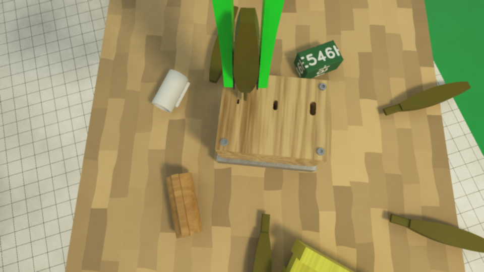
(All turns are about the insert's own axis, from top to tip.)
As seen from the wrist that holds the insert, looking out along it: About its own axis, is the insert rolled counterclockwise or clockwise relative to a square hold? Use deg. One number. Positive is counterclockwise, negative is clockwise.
0
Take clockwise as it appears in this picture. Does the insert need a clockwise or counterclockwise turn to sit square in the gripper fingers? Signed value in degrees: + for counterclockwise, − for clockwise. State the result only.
0
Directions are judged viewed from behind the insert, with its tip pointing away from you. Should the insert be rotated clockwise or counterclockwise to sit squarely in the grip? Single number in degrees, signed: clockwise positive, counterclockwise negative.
0
